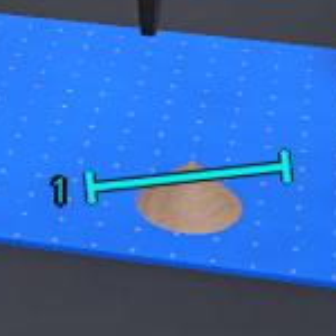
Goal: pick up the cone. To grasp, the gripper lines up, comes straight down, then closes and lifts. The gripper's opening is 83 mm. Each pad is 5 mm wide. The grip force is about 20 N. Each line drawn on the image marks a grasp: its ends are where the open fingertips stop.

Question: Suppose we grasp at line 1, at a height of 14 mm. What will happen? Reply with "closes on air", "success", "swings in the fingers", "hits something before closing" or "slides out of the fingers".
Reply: slides out of the fingers
